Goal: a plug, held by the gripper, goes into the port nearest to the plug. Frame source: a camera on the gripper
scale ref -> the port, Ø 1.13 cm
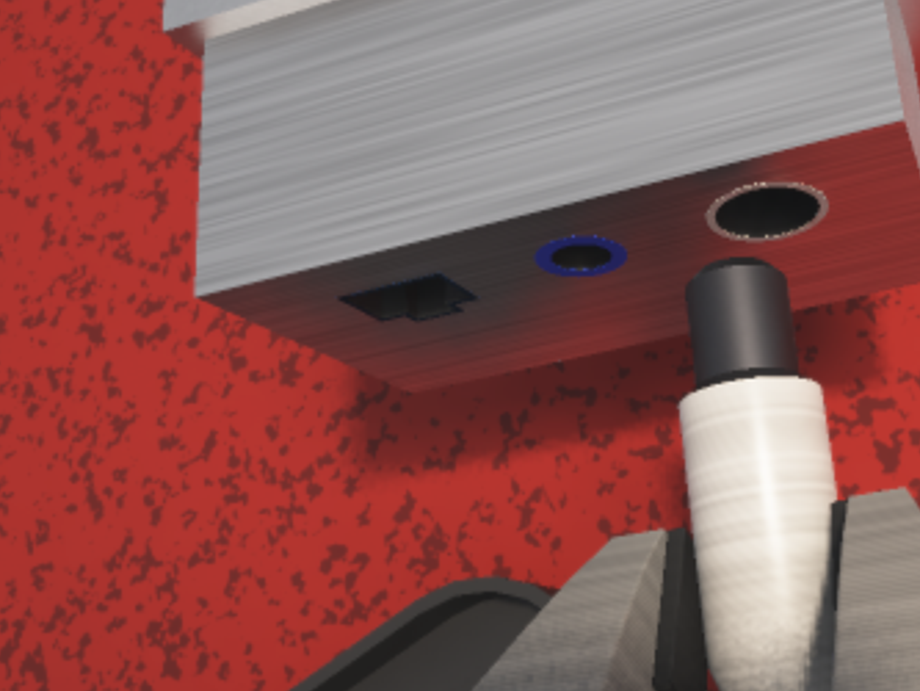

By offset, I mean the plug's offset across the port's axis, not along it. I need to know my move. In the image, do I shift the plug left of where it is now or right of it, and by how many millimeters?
Right of it, 4.3 mm
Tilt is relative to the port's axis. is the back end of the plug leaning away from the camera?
yes
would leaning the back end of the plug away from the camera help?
no
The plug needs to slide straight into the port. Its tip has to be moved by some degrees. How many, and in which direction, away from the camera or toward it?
2 degrees, away from the camera.
